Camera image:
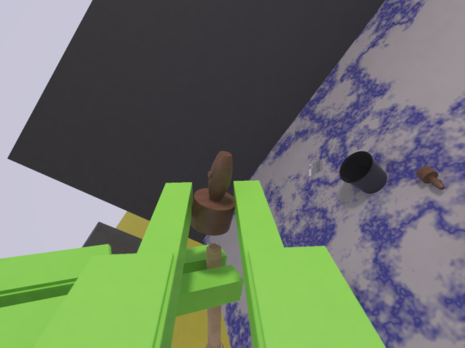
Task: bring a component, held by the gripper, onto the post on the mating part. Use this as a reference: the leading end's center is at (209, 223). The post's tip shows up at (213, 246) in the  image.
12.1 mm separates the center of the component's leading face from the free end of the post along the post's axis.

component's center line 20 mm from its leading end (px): (218, 183)
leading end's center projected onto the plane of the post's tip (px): (209, 246)
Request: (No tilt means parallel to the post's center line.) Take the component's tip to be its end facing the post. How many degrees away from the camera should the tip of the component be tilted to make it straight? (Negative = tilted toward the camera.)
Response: -4°
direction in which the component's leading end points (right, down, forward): [-0.22, 0.89, 0.39]
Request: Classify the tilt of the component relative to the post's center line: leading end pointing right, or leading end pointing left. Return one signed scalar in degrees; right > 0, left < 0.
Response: -11
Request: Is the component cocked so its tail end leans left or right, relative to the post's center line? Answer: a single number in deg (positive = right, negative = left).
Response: 11
